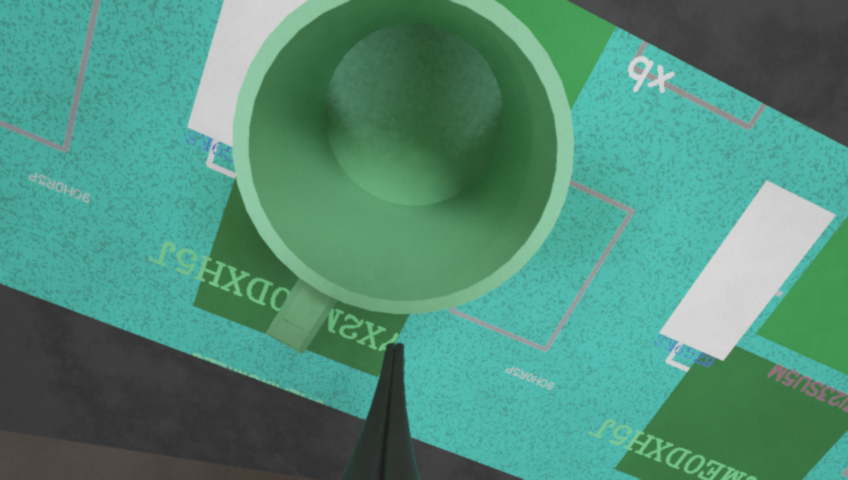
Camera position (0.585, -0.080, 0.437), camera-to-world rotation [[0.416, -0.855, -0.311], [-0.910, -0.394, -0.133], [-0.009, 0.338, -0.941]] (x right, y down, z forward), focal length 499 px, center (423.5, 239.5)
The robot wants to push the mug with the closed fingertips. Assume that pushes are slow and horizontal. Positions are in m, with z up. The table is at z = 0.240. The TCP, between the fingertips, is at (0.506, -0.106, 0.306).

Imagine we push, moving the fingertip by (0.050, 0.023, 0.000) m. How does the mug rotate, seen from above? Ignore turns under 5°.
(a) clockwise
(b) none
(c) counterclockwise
b
